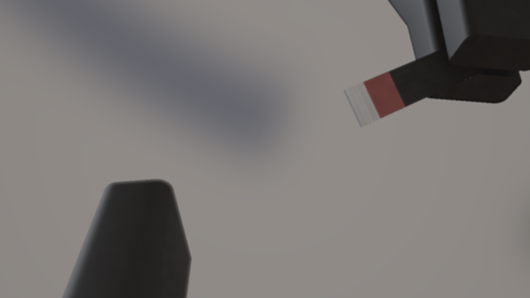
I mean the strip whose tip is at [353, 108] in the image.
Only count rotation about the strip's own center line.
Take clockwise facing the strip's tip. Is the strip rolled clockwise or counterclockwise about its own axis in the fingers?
clockwise
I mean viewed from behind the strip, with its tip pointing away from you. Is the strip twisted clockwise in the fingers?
no
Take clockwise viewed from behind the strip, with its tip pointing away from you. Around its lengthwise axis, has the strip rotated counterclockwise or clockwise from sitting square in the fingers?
counterclockwise
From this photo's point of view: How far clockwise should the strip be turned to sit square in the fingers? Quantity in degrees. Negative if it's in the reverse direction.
-18.0
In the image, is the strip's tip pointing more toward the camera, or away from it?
toward
